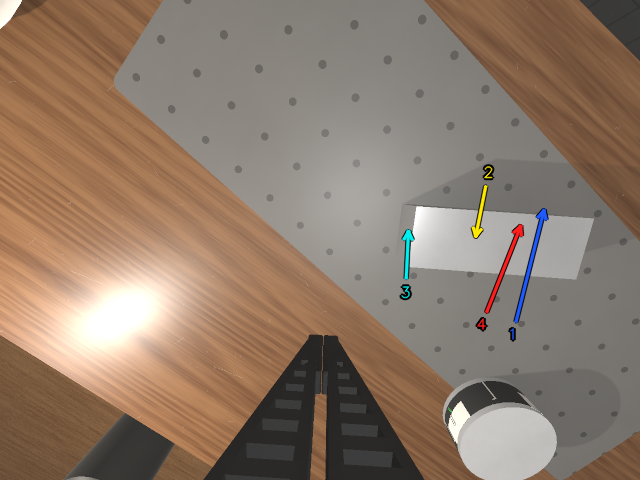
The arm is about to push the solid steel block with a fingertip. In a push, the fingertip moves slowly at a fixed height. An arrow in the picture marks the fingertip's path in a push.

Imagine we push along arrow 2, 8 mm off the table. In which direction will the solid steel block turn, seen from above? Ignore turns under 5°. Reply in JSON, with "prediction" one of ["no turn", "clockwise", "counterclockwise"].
{"prediction": "no turn"}
